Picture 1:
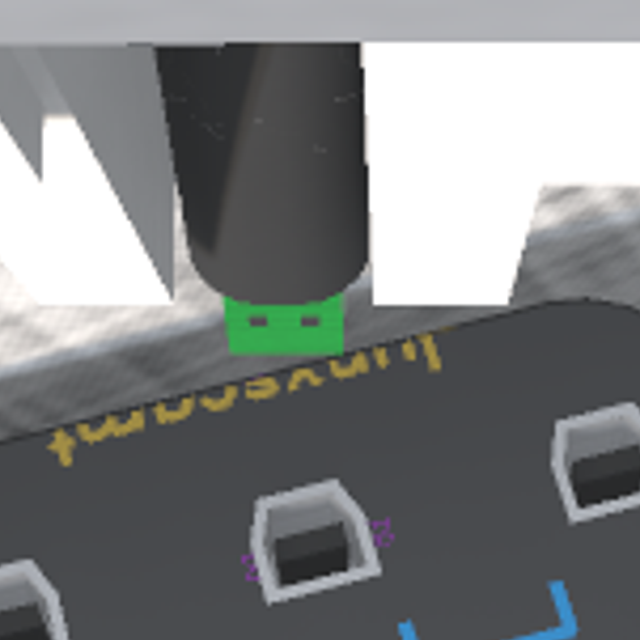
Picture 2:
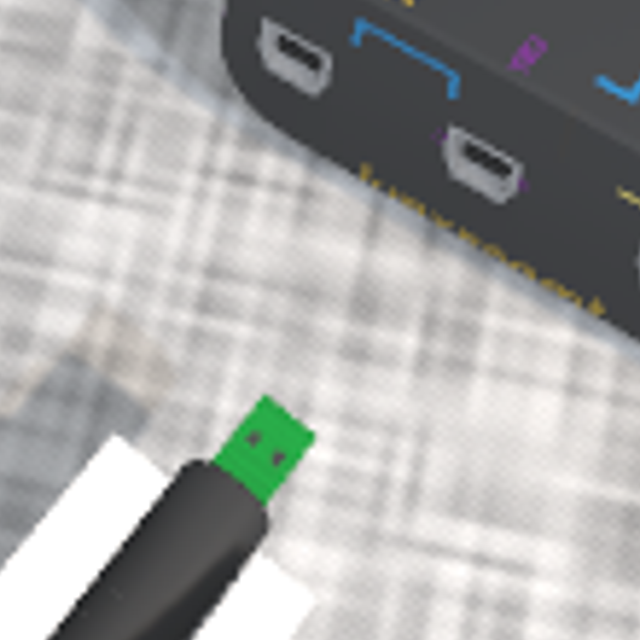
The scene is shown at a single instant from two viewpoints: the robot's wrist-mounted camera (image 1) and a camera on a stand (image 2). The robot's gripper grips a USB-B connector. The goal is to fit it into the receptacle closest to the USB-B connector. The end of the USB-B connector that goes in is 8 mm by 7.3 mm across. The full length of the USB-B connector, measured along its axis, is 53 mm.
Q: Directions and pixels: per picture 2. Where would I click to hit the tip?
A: (282, 425)
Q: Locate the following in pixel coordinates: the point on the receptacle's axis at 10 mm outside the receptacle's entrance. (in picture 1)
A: (306, 497)
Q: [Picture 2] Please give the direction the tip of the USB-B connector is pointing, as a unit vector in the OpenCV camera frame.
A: [0.57, -0.61, 0.55]
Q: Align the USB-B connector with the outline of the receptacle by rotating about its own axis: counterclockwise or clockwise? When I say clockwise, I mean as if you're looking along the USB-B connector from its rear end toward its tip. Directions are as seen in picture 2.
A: Counterclockwise
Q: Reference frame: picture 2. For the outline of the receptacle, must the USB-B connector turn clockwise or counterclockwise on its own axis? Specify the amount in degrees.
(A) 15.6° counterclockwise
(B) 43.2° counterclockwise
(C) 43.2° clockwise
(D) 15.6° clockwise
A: A
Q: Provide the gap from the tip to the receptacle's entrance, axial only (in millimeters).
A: 45.6 mm
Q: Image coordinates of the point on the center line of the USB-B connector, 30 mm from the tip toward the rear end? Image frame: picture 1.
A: (268, 91)
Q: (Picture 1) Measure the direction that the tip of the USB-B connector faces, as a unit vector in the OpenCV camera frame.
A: [-0.01, 0.40, 0.92]
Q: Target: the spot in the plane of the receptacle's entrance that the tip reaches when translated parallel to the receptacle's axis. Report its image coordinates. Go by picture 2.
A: (480, 169)
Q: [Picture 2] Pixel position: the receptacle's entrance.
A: (481, 167)
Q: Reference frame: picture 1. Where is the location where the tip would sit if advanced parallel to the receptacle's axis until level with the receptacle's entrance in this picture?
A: (308, 532)
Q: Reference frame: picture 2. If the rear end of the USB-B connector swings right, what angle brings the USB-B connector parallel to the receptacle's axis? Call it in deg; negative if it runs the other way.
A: 0.0
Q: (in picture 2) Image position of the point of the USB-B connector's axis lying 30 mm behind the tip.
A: (138, 611)
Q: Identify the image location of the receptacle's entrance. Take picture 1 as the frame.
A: (310, 538)
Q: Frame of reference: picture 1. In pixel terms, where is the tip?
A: (288, 308)
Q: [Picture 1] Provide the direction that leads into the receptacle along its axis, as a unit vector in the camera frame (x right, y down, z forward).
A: [0.00, 0.40, 0.92]
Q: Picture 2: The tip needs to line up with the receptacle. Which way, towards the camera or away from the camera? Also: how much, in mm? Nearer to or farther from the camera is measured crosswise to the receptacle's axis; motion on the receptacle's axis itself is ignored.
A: Towards, 0.6 mm
